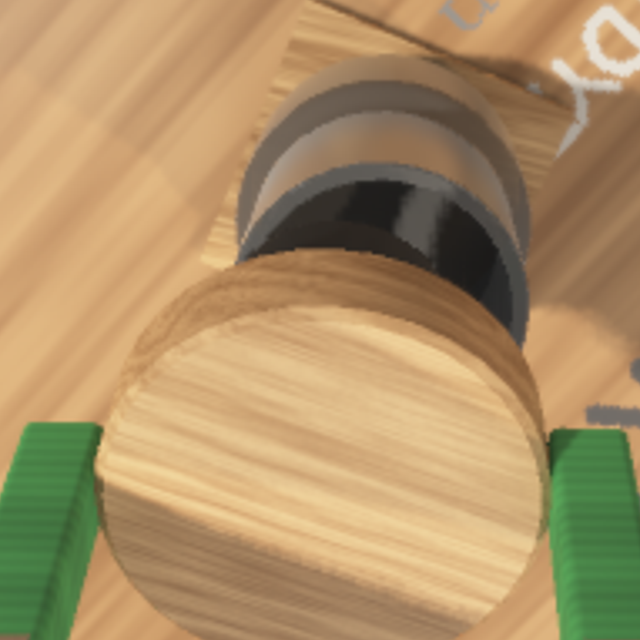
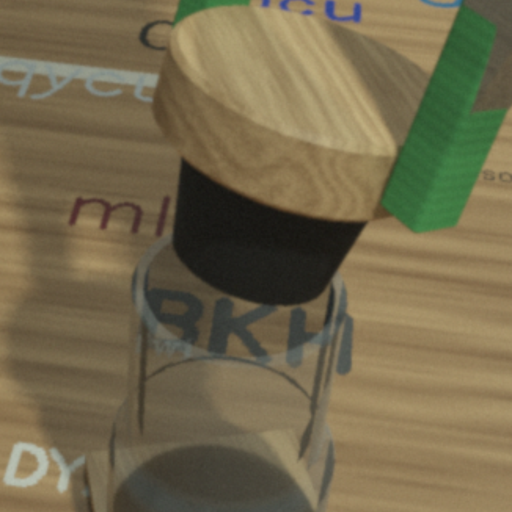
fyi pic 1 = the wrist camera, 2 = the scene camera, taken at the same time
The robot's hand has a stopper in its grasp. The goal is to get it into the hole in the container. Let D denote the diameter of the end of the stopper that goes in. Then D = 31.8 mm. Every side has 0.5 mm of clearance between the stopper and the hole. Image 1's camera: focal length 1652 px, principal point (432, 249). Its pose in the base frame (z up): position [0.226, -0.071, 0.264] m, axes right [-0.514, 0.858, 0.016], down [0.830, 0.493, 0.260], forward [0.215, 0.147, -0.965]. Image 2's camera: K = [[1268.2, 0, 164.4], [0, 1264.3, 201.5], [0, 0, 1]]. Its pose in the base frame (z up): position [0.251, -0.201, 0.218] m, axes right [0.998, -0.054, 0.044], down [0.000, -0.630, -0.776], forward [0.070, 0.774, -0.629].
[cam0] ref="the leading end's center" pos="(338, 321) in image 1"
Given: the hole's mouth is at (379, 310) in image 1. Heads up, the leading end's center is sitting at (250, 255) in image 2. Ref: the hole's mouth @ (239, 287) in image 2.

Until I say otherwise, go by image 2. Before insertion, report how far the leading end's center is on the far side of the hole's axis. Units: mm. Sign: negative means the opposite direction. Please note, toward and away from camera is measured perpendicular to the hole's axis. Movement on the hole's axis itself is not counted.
-5
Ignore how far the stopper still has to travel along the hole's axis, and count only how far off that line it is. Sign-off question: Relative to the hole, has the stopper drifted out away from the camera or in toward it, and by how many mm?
In toward the camera, 5 mm
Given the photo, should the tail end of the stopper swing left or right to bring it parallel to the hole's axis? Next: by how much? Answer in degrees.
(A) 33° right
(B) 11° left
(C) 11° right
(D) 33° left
B
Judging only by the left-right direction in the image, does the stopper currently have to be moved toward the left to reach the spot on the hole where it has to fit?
Yes
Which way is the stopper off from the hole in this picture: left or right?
right
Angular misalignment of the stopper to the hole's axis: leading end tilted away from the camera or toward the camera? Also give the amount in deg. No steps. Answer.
Toward, 9°
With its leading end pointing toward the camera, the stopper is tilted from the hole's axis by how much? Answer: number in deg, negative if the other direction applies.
9
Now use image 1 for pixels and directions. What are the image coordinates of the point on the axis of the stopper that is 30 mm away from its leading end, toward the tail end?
(325, 481)
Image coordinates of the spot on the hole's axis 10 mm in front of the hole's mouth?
(377, 335)
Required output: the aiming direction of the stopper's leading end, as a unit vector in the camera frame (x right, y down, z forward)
[-0.01, -0.49, 0.87]
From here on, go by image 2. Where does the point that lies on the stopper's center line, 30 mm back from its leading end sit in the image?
(307, 94)
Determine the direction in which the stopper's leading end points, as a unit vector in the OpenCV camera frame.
[-0.25, 0.83, 0.50]
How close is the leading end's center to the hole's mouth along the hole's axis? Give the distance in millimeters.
12 mm
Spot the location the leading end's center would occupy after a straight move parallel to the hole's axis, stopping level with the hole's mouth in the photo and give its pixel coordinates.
(244, 308)
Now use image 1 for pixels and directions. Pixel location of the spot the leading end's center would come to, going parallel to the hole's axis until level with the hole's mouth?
(341, 292)
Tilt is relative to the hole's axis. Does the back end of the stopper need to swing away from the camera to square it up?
No
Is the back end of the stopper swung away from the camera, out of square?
Yes
